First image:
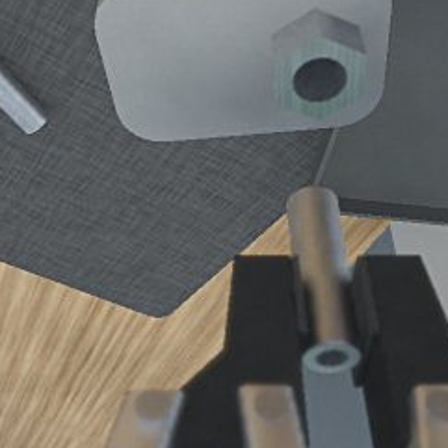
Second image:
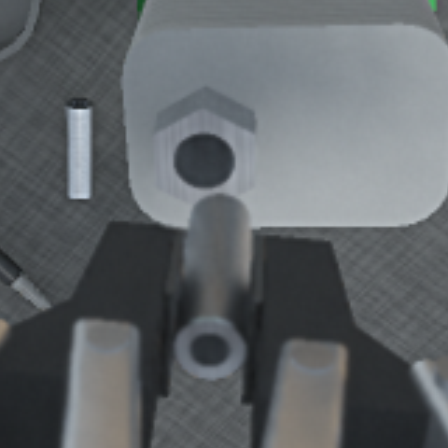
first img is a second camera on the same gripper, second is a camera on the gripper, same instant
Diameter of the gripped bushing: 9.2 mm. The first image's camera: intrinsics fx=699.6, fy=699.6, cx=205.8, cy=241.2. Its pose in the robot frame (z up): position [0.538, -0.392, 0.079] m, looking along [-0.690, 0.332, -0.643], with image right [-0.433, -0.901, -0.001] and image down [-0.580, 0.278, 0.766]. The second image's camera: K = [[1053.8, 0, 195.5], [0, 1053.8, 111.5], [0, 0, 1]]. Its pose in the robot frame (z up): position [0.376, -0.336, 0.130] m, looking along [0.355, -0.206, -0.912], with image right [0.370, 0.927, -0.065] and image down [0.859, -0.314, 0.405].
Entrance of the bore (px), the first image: (319, 80)
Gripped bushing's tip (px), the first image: (312, 204)
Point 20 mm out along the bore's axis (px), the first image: (330, 148)
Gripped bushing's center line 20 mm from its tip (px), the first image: (323, 294)
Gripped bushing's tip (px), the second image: (220, 220)
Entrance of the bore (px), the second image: (204, 161)
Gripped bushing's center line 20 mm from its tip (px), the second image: (214, 295)
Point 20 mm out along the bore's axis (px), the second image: (197, 217)
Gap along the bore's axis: 0.029 m
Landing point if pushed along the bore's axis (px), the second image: (227, 137)
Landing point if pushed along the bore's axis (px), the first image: (298, 100)
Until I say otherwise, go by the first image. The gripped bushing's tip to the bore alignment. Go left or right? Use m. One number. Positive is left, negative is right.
-0.005
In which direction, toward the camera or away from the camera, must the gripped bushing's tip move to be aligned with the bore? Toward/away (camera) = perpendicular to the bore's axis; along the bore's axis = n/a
Toward
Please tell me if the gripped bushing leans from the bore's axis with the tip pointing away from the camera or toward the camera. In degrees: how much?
0°
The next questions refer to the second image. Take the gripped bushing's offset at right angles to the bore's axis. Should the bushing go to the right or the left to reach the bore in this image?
The left
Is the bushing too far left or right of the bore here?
right
